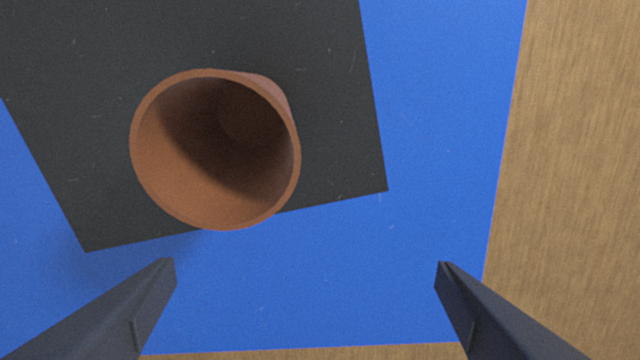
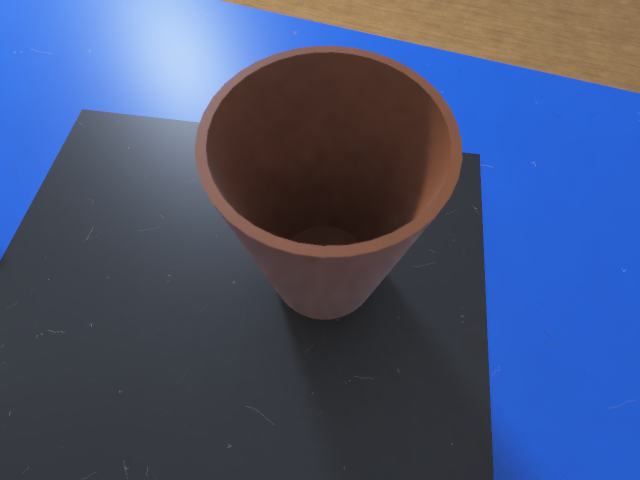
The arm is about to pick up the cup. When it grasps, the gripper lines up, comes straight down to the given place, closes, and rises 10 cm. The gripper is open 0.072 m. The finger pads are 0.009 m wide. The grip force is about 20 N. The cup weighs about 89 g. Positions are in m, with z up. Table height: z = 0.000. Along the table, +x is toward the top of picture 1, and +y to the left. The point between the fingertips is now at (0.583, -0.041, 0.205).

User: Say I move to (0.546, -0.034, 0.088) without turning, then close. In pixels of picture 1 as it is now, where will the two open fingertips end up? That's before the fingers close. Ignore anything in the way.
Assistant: (240, 205) and (357, 207)

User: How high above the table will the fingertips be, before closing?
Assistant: 0.088 m

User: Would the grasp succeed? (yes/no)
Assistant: no

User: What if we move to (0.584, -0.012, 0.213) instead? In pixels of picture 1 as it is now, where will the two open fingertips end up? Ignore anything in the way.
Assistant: (46, 289) and (333, 292)

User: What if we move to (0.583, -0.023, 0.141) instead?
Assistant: (186, 182) and (349, 185)
